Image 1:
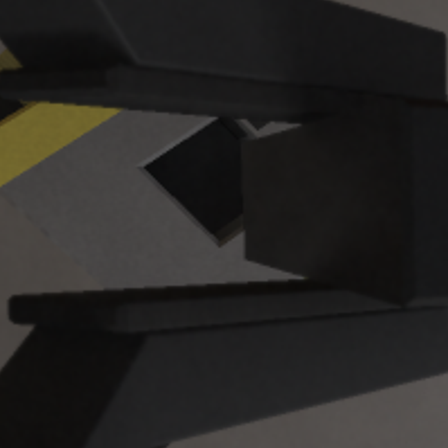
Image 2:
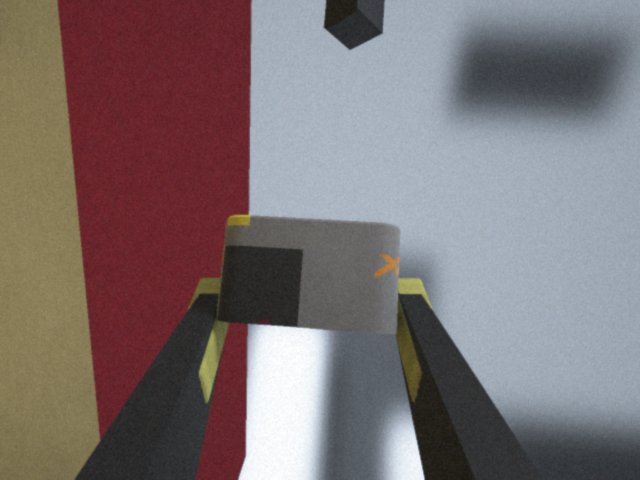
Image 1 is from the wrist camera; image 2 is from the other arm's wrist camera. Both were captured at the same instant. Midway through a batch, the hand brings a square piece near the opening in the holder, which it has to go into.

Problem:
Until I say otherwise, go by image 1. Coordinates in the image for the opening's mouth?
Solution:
[225, 175]

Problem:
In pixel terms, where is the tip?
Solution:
[308, 202]

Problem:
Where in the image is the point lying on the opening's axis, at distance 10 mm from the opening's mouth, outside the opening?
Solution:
[230, 174]

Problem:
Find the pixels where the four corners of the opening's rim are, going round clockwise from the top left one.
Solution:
[142, 167], [230, 109], [302, 183], [220, 242]

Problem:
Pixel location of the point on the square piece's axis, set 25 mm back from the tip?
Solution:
[348, 202]

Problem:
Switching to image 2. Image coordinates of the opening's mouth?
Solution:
[323, 235]

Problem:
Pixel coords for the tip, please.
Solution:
[353, 32]

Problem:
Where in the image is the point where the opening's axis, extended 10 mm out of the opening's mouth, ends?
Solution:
[325, 204]

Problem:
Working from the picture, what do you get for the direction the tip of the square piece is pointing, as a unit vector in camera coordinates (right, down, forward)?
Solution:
[-0.08, 0.98, -0.16]

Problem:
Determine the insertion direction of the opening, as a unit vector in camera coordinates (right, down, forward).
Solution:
[-0.07, 0.99, -0.15]

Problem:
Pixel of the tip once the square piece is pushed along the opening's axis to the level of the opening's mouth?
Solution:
[340, 236]

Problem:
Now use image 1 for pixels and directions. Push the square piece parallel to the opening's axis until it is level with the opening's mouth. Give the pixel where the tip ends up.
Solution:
[248, 201]

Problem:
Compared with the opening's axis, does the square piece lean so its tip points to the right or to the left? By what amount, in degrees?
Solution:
1 deg left

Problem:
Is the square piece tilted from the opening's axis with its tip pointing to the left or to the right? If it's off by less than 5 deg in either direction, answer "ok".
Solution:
ok

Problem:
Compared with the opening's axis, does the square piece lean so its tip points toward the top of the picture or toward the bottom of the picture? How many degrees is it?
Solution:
0 deg

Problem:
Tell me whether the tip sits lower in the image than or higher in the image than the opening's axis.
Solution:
lower

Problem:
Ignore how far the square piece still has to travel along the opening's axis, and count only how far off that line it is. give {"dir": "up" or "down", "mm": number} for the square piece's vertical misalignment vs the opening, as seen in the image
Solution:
{"dir": "down", "mm": 4}
